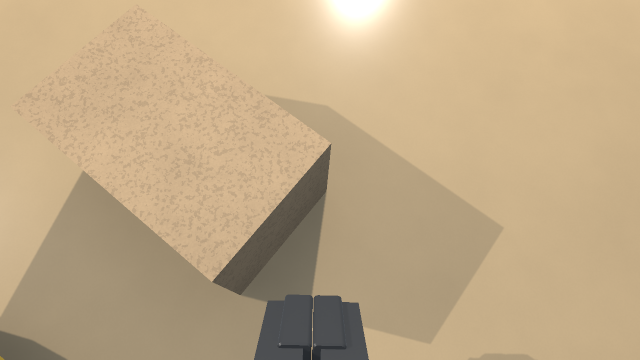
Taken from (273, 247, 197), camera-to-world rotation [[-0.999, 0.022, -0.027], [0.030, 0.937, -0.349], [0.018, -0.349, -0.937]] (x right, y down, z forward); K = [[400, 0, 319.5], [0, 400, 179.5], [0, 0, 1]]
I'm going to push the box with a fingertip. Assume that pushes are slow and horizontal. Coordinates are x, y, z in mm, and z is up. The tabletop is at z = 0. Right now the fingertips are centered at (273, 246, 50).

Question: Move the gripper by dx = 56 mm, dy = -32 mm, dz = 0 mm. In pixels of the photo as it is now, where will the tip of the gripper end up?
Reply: (160, 237)

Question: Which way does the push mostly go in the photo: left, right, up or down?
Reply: left

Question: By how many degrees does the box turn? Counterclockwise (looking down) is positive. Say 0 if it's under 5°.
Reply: -26

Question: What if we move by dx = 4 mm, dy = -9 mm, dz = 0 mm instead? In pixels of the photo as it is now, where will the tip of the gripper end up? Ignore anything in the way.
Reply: (300, 299)

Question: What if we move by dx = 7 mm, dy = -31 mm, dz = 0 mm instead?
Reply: (291, 238)

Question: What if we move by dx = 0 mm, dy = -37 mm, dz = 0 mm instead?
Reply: (310, 220)

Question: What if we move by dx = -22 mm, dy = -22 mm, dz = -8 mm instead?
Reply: (369, 264)
